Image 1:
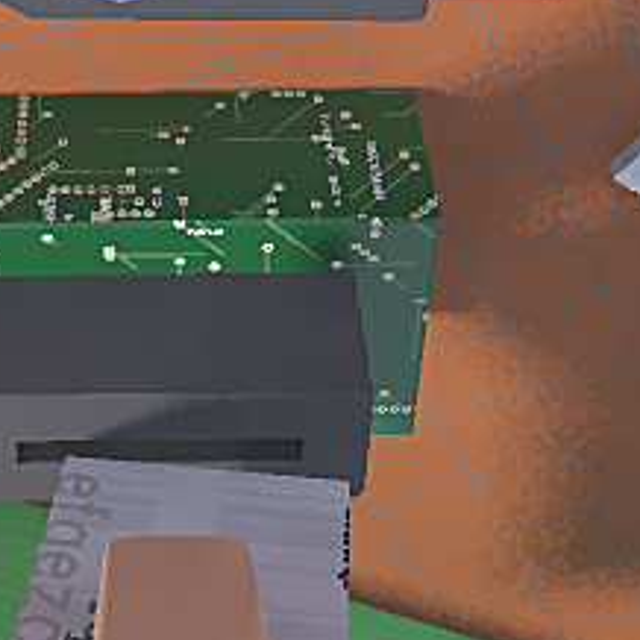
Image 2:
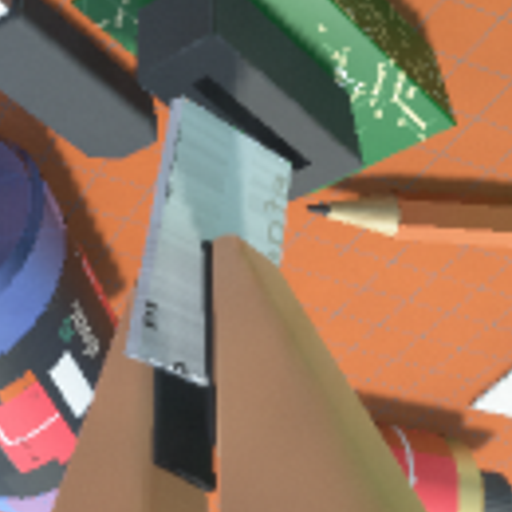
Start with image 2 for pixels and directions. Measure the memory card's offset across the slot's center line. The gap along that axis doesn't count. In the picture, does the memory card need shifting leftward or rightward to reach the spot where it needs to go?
It needs shifting rightward.
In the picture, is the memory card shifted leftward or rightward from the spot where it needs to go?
It's shifted leftward.
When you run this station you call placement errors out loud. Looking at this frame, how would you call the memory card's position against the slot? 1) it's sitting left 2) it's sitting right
1
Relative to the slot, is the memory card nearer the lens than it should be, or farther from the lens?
Nearer
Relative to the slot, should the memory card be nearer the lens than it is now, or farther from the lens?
Farther
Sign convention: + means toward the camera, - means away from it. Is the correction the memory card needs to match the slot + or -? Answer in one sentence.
The correction is -.
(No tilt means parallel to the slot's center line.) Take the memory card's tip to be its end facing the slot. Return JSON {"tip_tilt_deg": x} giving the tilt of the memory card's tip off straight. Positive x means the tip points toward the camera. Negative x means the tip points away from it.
{"tip_tilt_deg": 18}
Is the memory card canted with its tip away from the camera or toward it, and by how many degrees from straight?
Tip toward the camera, 18°
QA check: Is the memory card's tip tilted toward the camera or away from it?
The tip is tilted 18° toward the camera.
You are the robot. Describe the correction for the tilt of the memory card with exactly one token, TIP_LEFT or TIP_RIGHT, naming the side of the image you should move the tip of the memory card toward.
TIP_LEFT
